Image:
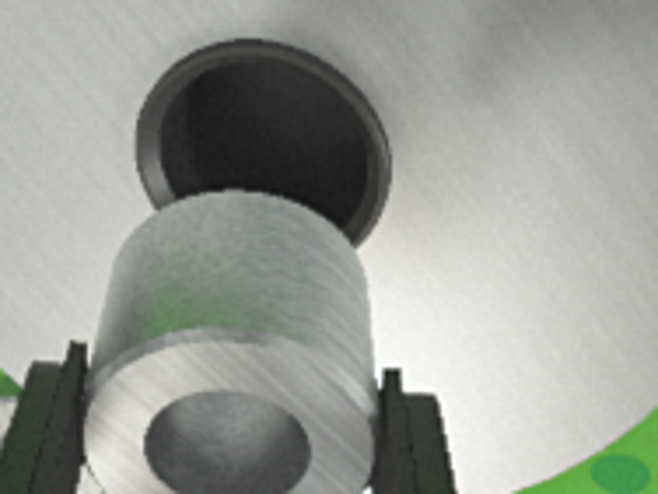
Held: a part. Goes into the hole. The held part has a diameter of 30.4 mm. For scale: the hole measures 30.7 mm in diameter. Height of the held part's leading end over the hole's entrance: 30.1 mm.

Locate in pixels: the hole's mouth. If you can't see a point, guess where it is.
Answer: (256, 169)

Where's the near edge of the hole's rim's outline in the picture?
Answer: (299, 81)

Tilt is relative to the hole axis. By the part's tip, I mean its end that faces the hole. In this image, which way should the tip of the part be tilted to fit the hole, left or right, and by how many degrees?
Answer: Right, 13 degrees

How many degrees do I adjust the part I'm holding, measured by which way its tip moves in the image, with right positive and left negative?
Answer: 13°

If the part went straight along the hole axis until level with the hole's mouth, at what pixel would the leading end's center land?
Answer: (297, 175)

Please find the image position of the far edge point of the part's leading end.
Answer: (193, 387)

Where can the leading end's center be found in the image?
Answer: (237, 300)

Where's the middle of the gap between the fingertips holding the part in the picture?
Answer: (230, 398)

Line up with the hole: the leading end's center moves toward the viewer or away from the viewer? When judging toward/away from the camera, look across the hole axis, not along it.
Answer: away

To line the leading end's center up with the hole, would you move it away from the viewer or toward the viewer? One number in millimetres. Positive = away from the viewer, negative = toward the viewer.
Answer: 2.2

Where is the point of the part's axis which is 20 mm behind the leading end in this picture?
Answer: (228, 423)

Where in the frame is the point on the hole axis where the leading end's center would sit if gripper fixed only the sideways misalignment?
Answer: (189, 292)

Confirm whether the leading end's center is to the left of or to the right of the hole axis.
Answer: right

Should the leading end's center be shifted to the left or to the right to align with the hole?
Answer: left
